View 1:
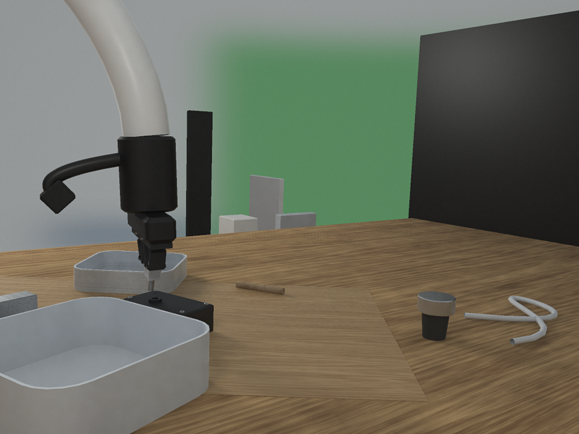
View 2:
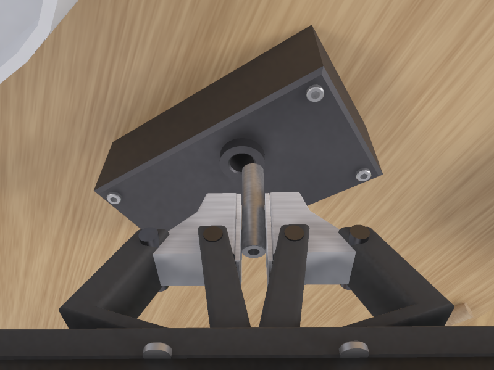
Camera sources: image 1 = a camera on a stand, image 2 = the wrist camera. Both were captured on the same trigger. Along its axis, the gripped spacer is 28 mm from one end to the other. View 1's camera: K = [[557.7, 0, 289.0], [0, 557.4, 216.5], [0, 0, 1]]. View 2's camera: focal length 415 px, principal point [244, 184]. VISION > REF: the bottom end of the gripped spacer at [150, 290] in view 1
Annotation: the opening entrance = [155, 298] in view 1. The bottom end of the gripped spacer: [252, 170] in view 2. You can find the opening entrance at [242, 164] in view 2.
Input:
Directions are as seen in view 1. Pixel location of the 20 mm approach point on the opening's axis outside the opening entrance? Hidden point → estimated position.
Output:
[155, 280]

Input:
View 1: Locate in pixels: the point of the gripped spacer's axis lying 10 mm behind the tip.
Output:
[151, 281]

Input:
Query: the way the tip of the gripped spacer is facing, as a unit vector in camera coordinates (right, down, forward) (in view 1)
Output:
[-0.14, 0.99, 0.09]

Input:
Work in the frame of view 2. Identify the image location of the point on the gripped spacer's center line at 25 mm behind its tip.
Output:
[253, 241]

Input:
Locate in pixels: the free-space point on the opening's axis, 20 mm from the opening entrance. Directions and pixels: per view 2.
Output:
[241, 209]

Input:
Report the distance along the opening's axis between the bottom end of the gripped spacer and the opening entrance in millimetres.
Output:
8 mm

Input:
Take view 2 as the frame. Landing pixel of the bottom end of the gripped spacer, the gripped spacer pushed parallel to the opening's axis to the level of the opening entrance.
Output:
[252, 153]

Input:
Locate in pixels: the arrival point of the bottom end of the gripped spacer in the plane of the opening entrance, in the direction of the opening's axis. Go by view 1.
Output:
[150, 297]

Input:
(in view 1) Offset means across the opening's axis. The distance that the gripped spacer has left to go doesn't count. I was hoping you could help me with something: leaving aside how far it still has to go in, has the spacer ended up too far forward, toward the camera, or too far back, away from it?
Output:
back

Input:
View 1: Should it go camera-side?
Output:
Yes.

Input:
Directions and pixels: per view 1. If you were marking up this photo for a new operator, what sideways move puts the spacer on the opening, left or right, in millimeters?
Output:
Right, 5 mm

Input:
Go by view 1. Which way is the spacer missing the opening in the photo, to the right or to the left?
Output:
It's missing it to the left.

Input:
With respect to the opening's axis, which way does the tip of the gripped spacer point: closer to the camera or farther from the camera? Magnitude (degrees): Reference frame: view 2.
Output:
closer, 7 degrees

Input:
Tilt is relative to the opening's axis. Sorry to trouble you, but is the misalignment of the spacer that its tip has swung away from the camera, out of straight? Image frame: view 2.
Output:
No
